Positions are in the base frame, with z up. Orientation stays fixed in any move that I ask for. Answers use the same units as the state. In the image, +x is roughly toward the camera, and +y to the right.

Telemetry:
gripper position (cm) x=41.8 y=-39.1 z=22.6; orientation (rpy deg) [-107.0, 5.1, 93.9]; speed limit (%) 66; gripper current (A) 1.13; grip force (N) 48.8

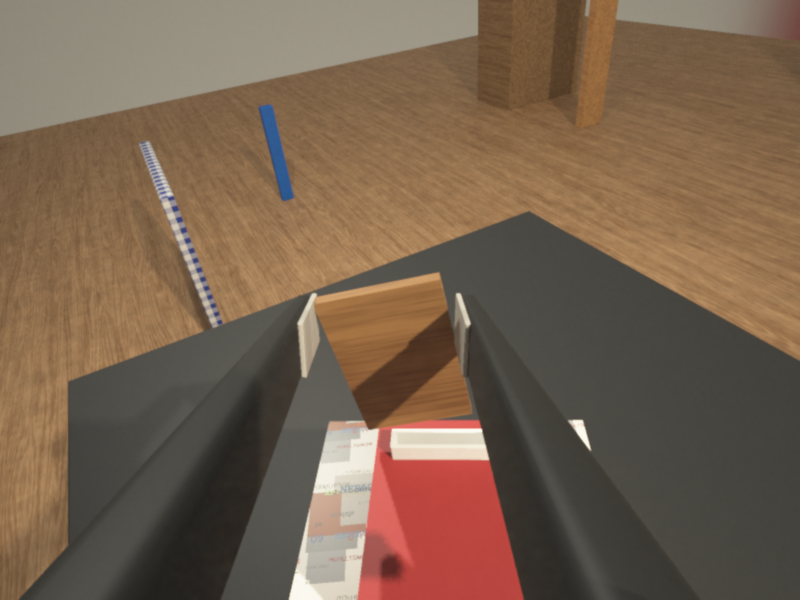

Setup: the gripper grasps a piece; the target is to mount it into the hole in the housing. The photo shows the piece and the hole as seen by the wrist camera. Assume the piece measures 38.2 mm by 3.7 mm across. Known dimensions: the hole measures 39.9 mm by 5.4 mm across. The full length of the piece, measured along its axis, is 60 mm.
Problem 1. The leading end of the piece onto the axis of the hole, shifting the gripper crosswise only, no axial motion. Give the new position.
x=42.3 y=-38.0 z=22.6

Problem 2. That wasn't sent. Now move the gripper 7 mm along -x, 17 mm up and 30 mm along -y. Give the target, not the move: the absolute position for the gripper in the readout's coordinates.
x=41.1 y=-42.1 z=24.3
